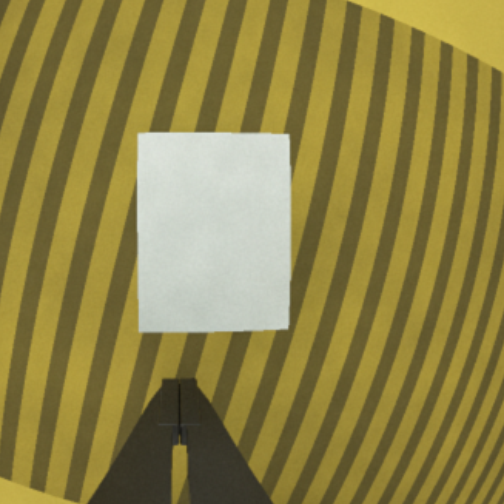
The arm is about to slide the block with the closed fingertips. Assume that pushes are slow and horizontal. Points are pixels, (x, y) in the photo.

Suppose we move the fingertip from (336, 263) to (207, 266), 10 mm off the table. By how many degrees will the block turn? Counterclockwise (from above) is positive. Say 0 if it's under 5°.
-43
